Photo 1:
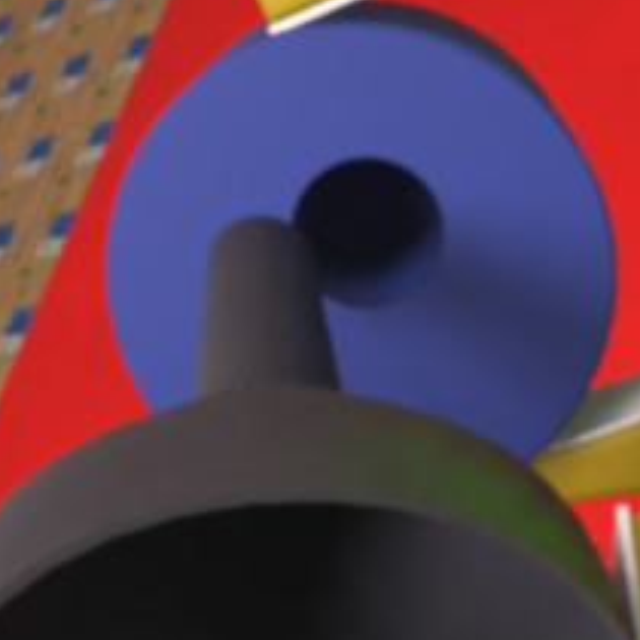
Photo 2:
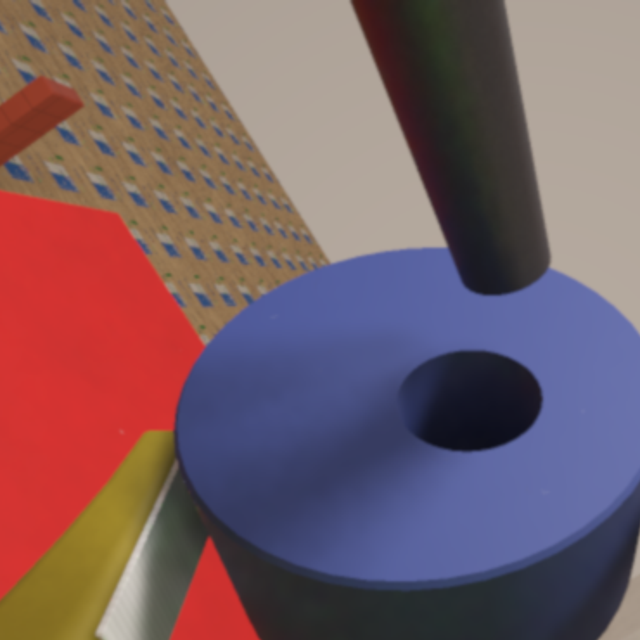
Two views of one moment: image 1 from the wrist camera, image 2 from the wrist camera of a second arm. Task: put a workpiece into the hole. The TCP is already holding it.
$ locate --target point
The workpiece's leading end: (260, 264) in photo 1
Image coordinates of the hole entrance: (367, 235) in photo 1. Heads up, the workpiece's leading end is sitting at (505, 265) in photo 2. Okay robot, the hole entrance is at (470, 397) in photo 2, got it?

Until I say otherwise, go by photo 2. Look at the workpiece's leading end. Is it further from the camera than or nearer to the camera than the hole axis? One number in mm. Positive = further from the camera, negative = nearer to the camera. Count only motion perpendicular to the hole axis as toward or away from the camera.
10.3

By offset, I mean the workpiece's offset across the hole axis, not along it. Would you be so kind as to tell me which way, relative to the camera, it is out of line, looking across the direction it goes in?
Away from the camera

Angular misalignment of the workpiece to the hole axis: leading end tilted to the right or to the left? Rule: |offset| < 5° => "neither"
Right

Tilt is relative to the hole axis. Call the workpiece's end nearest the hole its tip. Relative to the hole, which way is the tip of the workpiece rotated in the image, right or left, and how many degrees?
Right, 13.2 degrees

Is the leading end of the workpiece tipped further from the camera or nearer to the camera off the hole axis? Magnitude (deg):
Further, 0.8°

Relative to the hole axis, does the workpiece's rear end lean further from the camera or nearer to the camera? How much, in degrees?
Nearer, 0.8°
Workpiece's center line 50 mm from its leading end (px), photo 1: (277, 552)
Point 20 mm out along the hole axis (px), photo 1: (363, 282)
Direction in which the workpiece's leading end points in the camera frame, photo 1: [-0.12, -0.58, 0.80]
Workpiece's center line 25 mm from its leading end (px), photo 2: (447, 62)
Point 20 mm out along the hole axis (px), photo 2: (463, 261)
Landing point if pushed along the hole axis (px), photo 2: (505, 343)
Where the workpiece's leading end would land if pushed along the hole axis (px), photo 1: (270, 236)
